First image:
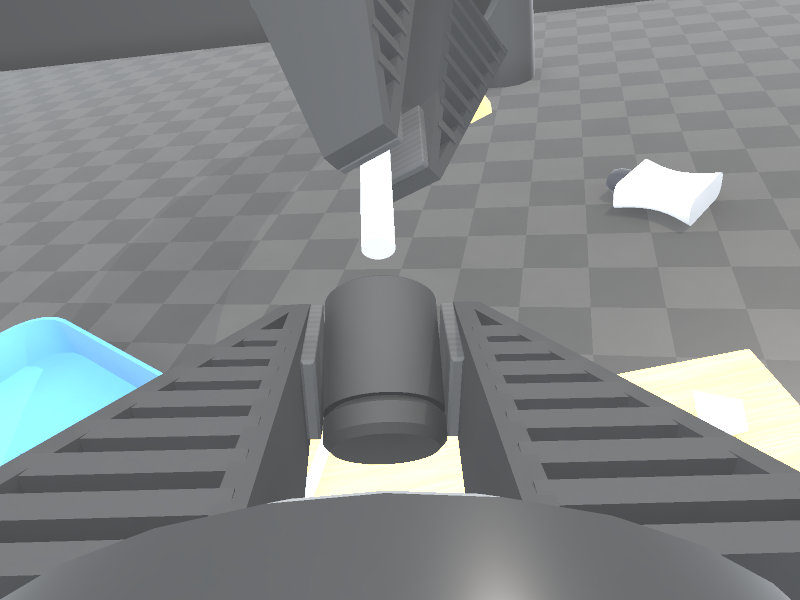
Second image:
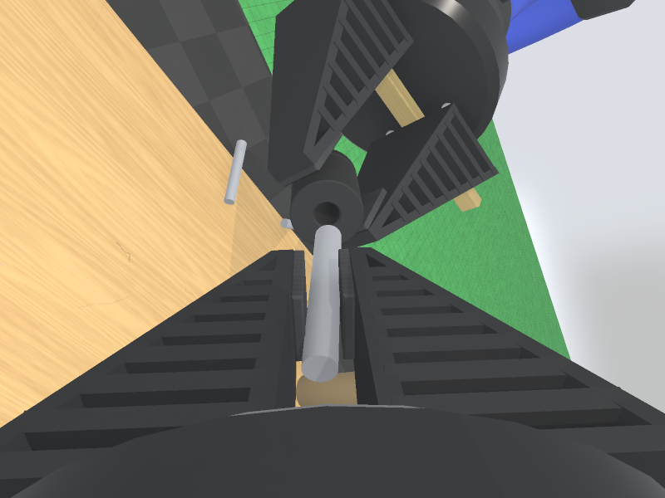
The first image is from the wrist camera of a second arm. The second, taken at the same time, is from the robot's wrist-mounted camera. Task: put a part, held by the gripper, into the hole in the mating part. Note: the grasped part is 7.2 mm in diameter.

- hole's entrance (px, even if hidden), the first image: x=380, y=303
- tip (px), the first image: x=378, y=248
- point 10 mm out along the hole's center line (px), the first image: x=379, y=261
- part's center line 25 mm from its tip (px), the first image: x=375, y=164
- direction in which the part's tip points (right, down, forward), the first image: [0.05, 0.83, -0.56]
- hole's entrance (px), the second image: x=326, y=215
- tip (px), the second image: x=328, y=236
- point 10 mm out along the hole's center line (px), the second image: x=327, y=230
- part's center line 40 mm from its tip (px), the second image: x=321, y=335
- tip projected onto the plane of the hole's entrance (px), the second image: x=327, y=215
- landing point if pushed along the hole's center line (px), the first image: x=380, y=303
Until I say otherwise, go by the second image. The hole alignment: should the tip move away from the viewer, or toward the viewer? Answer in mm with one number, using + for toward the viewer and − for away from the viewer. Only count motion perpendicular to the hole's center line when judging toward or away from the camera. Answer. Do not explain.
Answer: 0.1
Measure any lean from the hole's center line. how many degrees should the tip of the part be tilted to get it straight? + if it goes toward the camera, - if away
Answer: -3°
